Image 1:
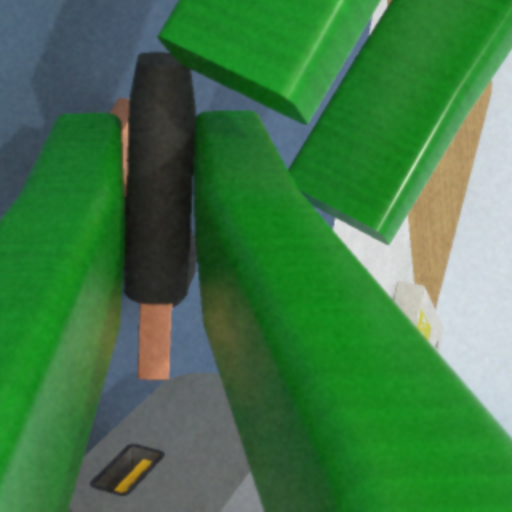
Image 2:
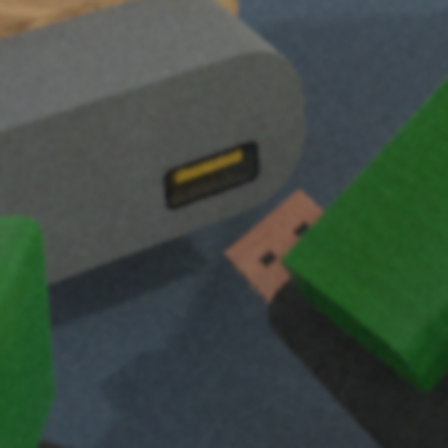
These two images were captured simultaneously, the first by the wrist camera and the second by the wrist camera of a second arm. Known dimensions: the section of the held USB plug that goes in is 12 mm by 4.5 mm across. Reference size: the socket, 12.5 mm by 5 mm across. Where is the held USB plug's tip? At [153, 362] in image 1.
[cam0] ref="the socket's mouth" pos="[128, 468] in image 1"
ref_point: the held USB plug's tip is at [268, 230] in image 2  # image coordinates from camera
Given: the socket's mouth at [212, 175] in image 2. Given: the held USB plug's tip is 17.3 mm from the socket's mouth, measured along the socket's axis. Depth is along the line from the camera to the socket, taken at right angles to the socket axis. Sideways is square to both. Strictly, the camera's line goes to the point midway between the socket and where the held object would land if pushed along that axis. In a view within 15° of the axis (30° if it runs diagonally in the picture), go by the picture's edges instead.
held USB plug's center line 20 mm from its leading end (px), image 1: [157, 233]
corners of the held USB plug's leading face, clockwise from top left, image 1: [138, 344], [167, 345], [168, 380], [137, 380]
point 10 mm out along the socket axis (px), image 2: [250, 213]
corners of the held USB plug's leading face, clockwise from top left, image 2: [222, 252], [298, 187], [313, 209], [238, 272]
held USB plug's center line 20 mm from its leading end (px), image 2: [358, 320]
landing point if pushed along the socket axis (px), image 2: [200, 162]
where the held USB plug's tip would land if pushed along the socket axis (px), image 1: [149, 468]
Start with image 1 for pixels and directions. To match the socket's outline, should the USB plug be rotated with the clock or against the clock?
with
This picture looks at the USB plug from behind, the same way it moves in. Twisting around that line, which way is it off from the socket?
Counterclockwise.
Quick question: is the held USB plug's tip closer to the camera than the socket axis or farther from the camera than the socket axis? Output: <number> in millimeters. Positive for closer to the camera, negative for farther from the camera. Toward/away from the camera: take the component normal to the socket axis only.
-0.3
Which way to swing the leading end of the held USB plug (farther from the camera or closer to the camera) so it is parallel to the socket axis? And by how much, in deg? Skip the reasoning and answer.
0.0 deg
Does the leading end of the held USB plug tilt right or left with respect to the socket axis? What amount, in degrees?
0.0 deg
